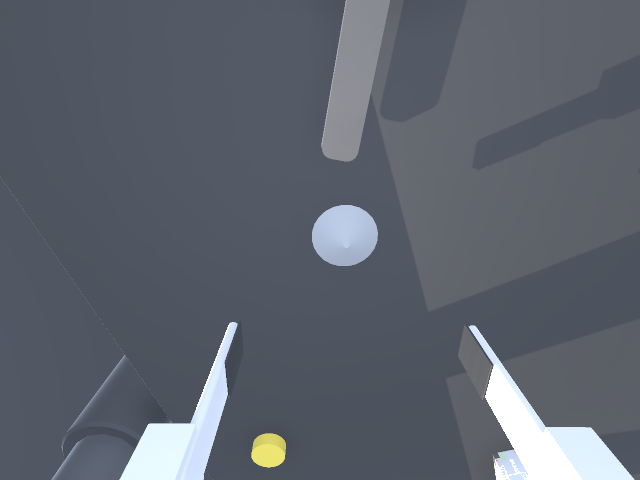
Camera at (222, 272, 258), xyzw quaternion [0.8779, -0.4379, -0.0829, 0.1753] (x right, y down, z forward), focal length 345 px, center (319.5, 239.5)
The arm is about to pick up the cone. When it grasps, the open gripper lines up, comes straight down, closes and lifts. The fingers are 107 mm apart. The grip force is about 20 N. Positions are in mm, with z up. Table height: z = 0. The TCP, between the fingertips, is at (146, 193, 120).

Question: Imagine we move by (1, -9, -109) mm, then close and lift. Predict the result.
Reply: It slips out of the fingers as they lift.

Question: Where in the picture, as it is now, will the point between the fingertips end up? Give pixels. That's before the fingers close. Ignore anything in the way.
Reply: (349, 254)
